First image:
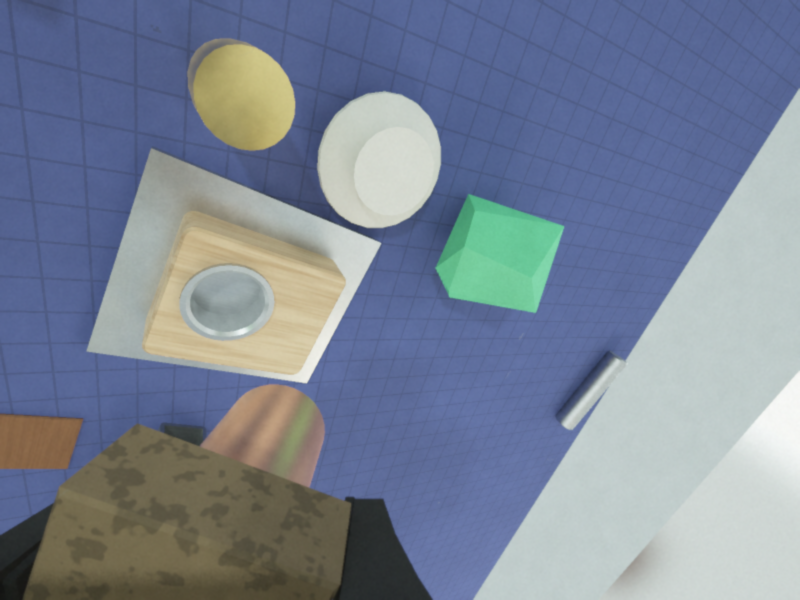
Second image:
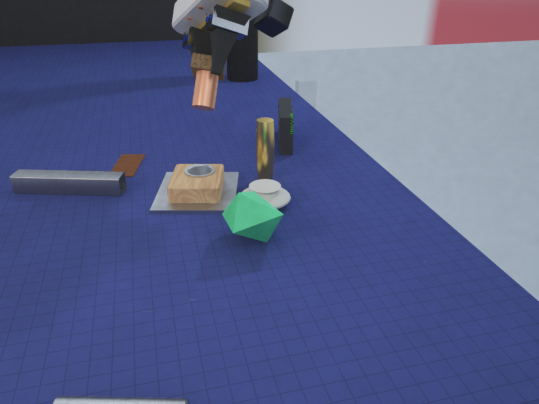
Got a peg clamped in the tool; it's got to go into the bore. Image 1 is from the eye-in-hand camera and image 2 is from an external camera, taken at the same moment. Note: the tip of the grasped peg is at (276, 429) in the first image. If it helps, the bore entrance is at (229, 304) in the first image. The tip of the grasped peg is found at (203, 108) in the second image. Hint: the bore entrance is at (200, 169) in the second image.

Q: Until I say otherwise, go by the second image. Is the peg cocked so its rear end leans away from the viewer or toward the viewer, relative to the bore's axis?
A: away
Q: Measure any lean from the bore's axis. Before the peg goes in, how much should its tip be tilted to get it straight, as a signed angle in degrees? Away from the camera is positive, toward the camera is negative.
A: +29°
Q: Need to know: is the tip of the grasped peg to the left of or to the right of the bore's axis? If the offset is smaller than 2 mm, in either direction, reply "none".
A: right
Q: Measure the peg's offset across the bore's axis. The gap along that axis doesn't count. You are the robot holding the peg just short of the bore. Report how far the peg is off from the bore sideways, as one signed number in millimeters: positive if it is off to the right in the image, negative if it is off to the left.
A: +7.1 mm
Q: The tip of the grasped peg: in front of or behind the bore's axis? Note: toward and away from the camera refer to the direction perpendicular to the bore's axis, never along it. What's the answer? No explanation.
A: in front
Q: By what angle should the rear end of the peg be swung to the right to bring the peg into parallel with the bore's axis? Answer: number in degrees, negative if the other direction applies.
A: -11
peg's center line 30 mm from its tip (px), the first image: (223, 528)
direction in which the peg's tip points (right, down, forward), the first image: [-0.02, -0.20, 0.98]
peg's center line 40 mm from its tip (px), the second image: (208, 67)
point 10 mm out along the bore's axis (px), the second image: (199, 160)
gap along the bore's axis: 67.3 mm
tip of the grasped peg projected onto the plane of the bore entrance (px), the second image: (206, 171)
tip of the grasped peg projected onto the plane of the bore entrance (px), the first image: (245, 289)
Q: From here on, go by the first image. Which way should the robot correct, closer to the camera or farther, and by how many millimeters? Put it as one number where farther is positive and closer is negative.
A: +5.3 mm
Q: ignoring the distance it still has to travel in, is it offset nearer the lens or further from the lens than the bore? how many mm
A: nearer the lens, 5.3 mm
